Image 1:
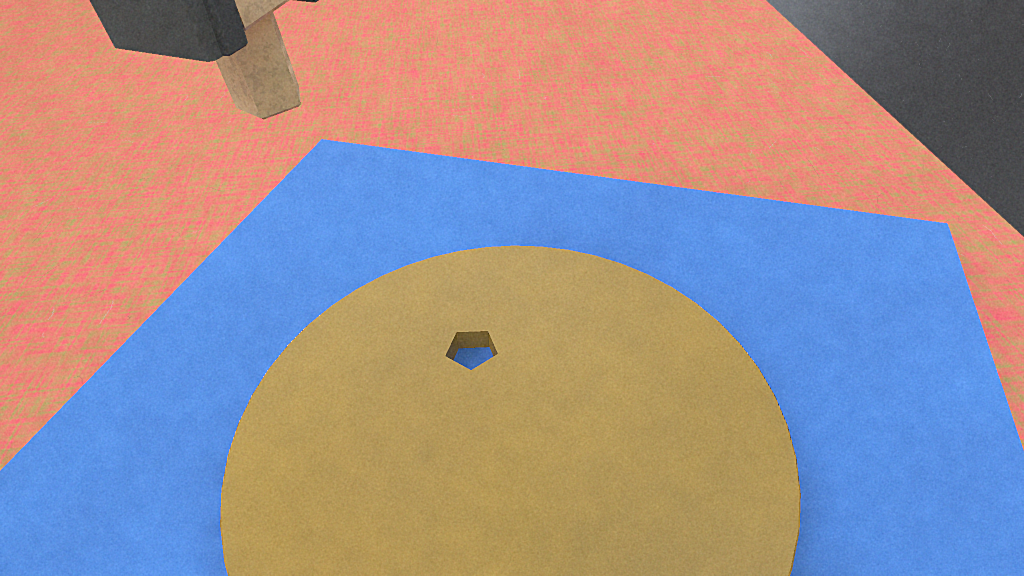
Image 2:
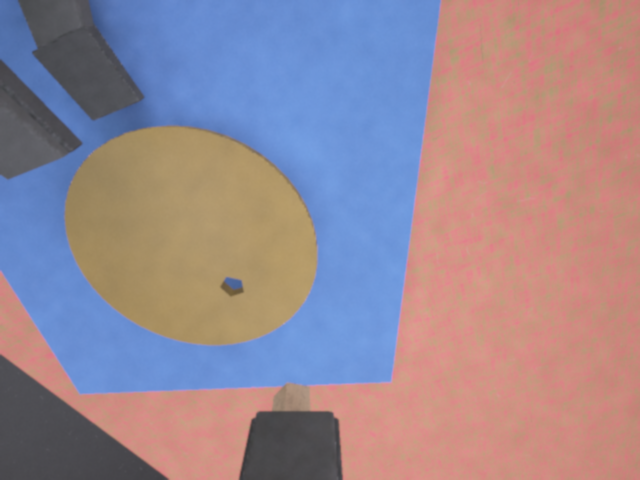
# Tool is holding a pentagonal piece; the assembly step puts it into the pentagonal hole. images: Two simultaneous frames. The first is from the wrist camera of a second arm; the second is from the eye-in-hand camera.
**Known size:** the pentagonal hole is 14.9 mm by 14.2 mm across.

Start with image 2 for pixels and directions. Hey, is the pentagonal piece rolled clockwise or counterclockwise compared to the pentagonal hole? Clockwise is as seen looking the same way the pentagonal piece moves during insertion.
Clockwise

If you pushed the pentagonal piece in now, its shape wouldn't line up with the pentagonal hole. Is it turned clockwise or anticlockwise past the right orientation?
It's turned clockwise past it.
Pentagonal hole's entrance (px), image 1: (471, 348)
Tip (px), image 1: (272, 103)
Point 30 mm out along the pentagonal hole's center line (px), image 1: (461, 271)
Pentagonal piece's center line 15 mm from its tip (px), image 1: (247, 37)
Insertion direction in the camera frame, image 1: [0.03, 0.71, 0.70]
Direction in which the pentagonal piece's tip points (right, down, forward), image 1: [0.07, 0.70, 0.71]
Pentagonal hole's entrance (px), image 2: (232, 286)
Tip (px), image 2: (293, 393)
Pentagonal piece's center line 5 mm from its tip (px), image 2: (293, 406)
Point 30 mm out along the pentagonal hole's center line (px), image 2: (216, 321)
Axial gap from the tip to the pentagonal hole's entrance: 68.9 mm
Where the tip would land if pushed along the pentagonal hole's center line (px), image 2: (301, 287)
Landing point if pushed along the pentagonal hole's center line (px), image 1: (343, 314)
